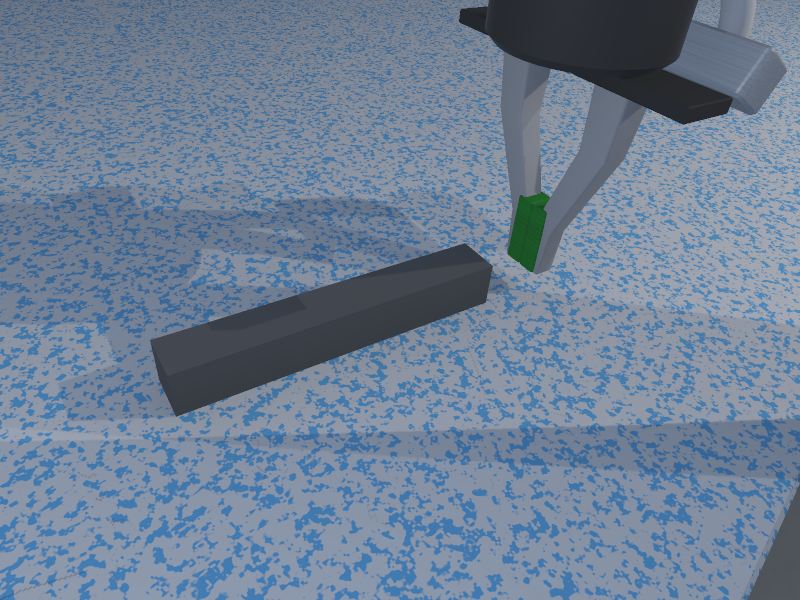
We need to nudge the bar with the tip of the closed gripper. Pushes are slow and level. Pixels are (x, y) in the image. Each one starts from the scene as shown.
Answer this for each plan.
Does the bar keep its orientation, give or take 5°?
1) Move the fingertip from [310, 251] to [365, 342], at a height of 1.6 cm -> No
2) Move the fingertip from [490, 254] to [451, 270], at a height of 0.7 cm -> Yes
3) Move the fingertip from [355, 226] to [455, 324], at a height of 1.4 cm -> No
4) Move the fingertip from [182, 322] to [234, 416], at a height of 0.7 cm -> No
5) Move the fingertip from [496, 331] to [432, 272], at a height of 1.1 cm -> No
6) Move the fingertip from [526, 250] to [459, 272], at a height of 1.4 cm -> Yes
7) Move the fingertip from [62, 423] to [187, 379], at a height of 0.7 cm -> Yes
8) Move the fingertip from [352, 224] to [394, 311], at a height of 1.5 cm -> No
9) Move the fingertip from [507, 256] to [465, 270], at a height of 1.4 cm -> Yes
